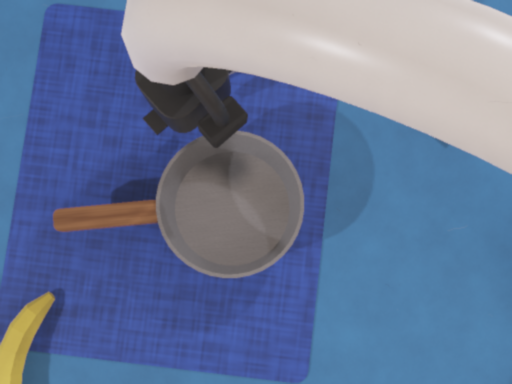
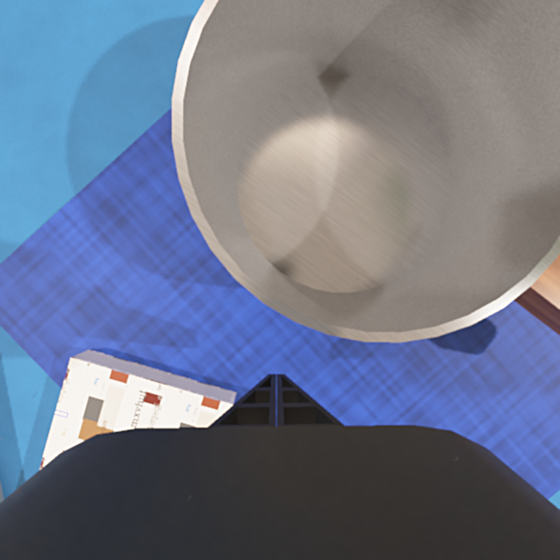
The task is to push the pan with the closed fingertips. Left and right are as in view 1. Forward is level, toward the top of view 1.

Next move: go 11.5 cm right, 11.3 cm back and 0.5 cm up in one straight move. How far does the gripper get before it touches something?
About 2.5 cm
